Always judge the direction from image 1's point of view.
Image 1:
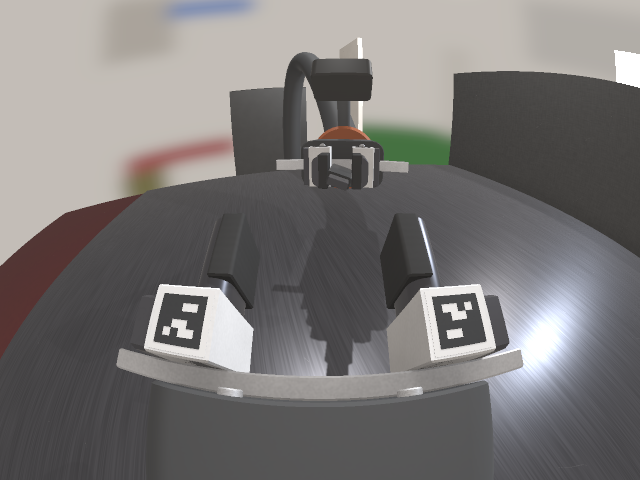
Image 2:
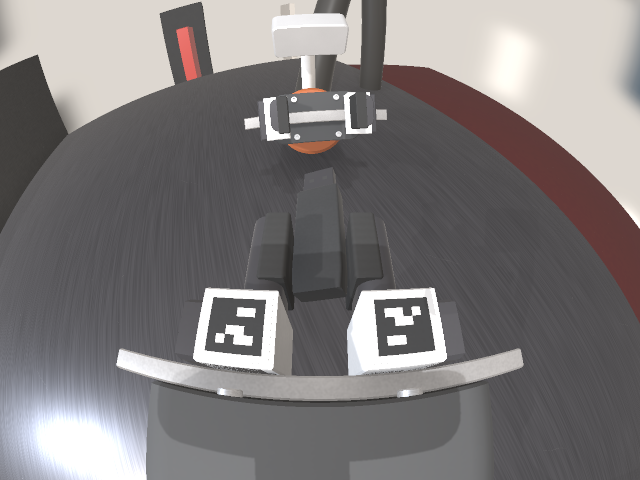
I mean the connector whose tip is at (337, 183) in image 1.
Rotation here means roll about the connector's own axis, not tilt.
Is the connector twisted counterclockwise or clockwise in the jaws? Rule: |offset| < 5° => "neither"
Clockwise
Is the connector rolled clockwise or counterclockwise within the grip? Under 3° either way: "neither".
Clockwise
